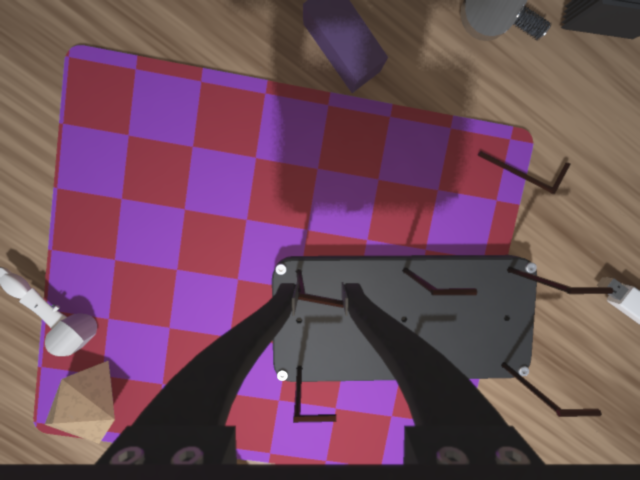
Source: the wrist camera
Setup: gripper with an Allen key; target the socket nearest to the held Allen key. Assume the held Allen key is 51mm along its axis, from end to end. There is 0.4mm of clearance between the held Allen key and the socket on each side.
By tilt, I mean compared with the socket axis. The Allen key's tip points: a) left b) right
a
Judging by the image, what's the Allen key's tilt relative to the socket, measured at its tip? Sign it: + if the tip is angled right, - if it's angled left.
-3.2°
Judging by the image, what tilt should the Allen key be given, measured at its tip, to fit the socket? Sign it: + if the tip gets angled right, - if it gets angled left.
3.2°
